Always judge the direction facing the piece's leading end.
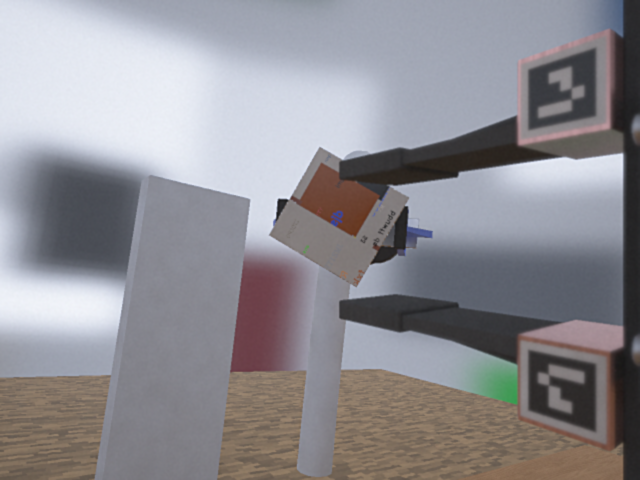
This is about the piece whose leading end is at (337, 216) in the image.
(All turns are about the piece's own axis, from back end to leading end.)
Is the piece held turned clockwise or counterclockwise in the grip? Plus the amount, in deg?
26° clockwise
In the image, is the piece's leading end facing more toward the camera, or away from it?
Toward
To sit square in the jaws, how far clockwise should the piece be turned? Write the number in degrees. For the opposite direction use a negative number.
-26
